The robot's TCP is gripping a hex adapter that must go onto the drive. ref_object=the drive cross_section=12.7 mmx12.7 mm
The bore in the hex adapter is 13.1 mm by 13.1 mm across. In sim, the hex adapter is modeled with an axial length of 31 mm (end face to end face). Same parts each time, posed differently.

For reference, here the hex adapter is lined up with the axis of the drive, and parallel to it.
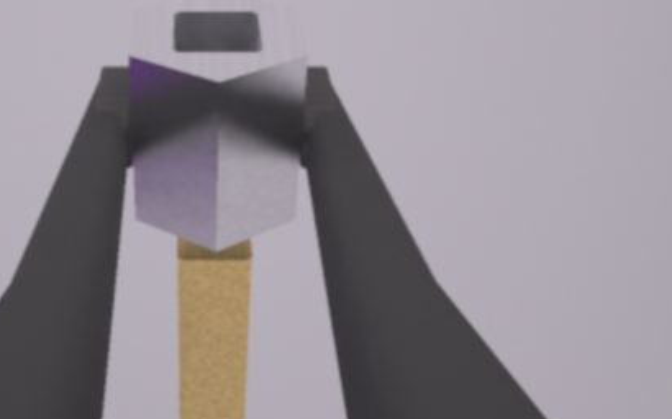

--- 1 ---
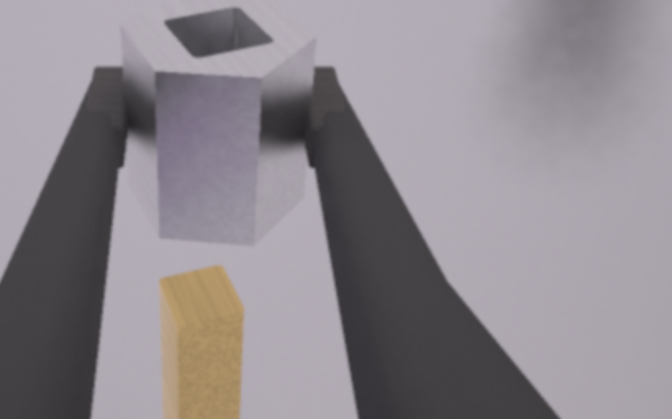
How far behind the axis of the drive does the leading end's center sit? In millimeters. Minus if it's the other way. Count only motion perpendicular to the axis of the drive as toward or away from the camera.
-1
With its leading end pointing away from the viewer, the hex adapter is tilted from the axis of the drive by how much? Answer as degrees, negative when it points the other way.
0.0
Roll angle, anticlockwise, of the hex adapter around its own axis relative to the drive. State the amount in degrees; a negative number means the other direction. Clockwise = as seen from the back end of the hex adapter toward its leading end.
4.7
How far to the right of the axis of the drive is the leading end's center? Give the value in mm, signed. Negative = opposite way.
2

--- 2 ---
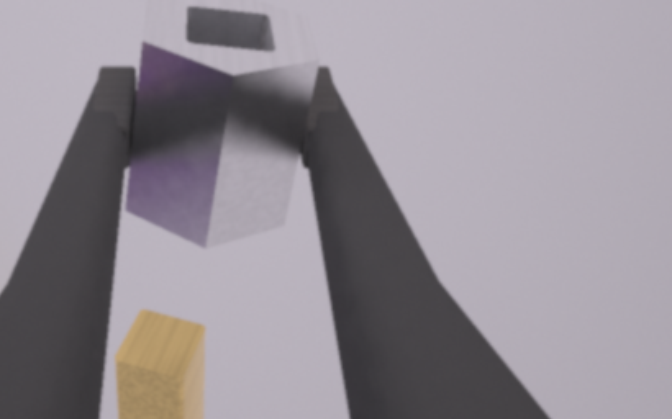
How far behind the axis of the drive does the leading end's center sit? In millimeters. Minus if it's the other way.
7
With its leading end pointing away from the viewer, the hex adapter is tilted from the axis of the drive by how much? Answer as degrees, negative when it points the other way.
-0.9
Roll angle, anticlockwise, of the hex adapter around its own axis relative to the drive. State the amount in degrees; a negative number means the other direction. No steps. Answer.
19.4
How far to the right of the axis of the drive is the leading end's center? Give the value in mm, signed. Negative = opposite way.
7

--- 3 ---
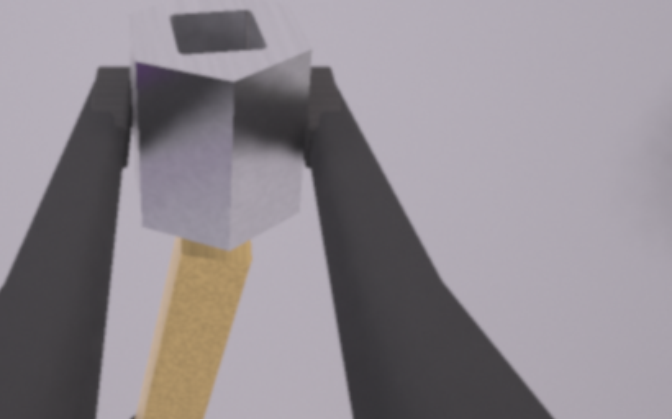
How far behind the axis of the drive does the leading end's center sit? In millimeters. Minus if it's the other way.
-4
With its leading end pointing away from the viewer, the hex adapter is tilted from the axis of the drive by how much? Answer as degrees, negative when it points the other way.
-3.5
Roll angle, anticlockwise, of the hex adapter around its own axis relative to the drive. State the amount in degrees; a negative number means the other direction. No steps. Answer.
7.7
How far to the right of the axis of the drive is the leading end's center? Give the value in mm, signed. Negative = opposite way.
-2

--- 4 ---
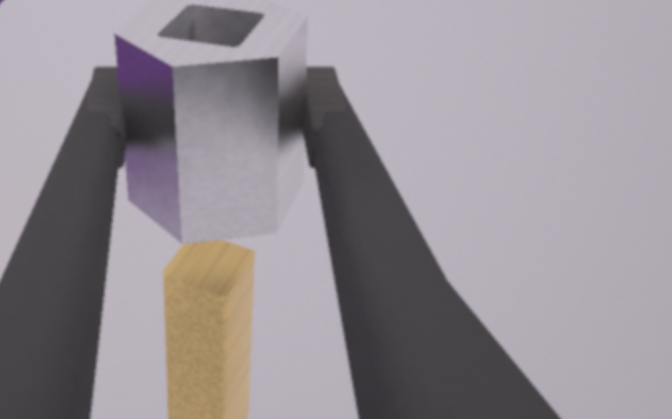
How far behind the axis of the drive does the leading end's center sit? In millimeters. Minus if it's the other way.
-1
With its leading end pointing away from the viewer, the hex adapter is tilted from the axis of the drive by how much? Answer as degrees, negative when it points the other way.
-4.1
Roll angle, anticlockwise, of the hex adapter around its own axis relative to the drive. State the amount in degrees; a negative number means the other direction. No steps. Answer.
5.3
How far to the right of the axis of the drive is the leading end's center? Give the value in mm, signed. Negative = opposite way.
1

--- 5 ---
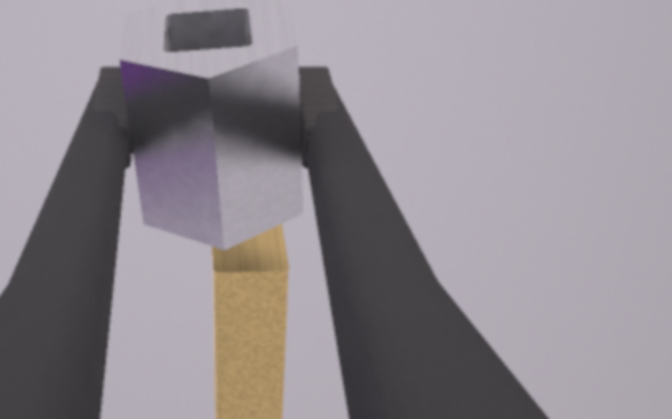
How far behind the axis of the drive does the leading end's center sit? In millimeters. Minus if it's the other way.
1
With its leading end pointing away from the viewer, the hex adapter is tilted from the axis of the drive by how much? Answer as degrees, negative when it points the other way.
-0.7
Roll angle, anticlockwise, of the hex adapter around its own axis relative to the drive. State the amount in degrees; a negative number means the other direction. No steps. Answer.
-1.0
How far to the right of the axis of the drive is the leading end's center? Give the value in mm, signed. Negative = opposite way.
-5

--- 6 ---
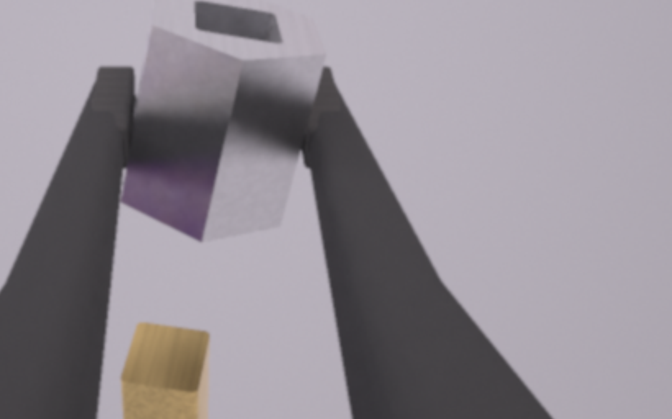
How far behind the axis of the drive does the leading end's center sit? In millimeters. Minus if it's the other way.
14
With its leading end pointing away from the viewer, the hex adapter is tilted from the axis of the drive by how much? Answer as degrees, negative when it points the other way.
-6.6
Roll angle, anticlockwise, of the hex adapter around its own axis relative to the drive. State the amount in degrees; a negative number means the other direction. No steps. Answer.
10.2
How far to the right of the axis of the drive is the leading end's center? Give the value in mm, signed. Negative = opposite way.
6

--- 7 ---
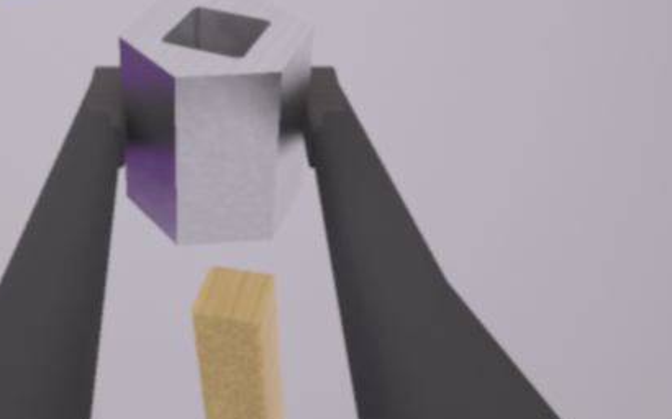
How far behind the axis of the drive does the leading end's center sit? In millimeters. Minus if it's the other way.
-1
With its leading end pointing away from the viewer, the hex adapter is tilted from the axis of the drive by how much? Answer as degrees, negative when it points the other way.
2.5
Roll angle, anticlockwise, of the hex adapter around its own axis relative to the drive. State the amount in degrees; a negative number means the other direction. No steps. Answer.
-6.2
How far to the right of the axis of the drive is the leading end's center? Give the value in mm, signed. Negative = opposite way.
-1
